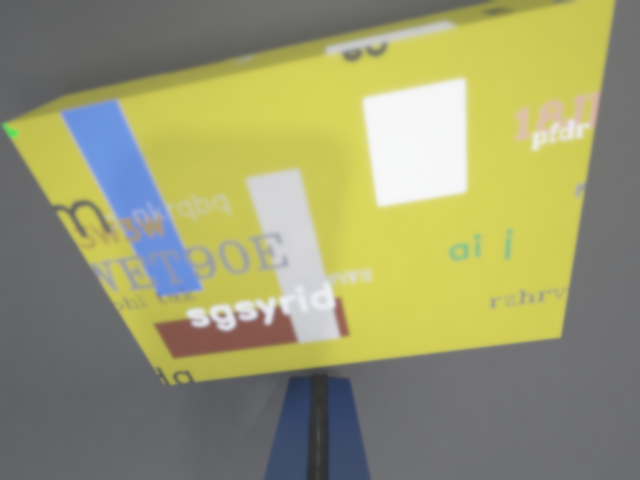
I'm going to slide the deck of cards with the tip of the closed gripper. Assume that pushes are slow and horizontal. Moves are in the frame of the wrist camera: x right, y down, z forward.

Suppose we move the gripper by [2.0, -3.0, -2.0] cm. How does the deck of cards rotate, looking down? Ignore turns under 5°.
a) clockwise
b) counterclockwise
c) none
b
